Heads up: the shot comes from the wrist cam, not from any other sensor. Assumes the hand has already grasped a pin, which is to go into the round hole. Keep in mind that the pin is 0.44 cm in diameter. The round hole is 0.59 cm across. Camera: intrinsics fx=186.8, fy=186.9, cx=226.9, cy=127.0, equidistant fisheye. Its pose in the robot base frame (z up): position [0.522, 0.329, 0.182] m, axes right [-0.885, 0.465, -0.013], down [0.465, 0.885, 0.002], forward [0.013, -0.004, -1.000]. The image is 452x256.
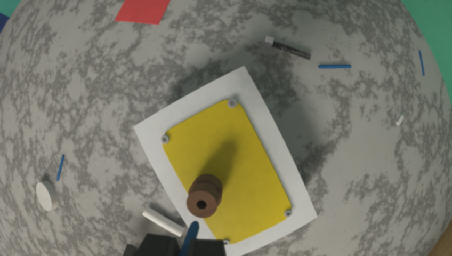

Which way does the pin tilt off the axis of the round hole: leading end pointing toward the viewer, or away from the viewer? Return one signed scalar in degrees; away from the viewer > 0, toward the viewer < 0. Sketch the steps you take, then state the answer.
If it were straight, the pin would be seen about 31° from end-on
It's seen about 35° from end-on
Its tail end leans 35 - 31 = 4° away from the viewer, so its leading end points toward the viewer
Answer: -4
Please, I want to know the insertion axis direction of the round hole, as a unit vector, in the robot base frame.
[0.00, 0.00, -1.00]
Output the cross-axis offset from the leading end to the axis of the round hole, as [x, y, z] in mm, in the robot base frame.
[0.9, 0.2, 0.0]
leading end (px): (195, 223)
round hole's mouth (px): (201, 204)
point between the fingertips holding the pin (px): (186, 249)
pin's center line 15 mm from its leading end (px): (189, 243)
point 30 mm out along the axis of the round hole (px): (191, 232)
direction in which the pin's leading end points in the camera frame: [0.02, -0.07, 1.00]
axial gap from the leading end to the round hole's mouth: 23.0 mm
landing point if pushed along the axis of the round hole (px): (202, 203)
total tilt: 4°
